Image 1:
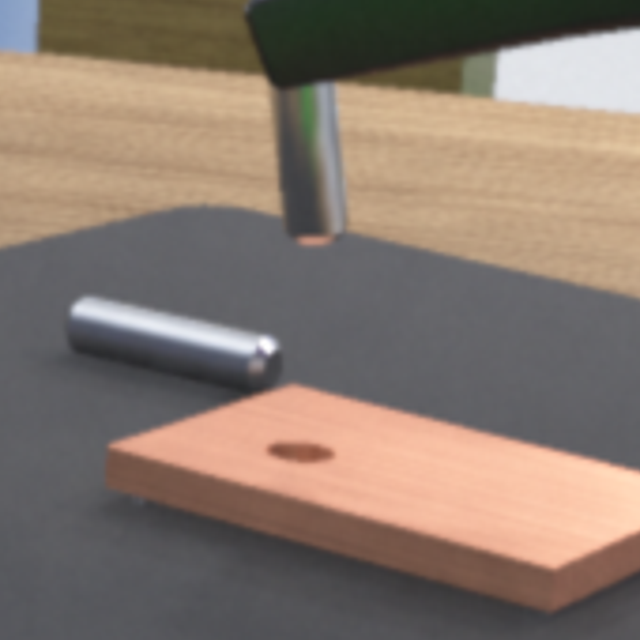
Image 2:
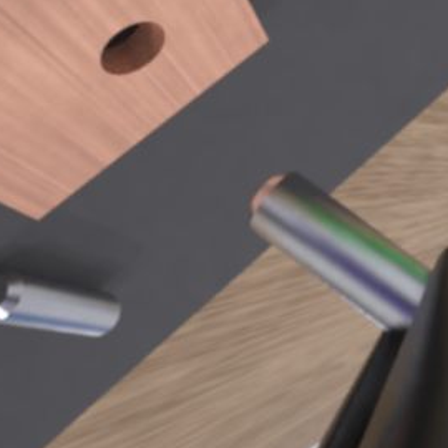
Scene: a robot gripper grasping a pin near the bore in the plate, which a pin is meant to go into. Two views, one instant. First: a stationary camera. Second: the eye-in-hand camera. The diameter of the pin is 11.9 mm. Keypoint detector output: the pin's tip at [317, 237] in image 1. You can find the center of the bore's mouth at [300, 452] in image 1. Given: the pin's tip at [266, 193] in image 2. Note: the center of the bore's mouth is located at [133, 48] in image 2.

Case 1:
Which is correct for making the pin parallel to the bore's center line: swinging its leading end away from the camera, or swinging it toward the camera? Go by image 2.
Away

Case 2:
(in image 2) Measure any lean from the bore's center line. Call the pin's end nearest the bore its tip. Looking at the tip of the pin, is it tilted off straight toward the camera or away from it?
Toward

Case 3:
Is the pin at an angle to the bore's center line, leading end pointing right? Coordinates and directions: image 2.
No

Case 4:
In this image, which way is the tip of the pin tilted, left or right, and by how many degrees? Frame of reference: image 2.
Left, 9.7 degrees
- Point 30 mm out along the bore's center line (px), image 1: [312, 290]
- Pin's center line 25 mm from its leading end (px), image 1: [303, 103]
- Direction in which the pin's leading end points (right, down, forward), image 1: [0.10, 0.95, 0.28]
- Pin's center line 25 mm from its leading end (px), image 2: [384, 281]
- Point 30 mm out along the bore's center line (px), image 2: [232, 155]
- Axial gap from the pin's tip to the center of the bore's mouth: 40 mm
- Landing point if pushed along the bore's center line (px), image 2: [132, 48]
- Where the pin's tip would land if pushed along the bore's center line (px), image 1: [301, 452]
